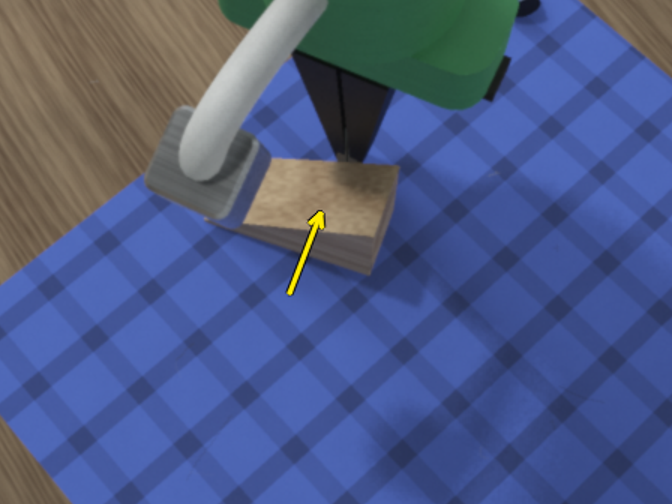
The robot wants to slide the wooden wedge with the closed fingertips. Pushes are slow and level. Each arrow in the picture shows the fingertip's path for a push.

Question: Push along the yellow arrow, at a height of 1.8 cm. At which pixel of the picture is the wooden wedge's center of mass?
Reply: [323, 210]

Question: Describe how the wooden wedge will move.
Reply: It slides along with almost no turn.
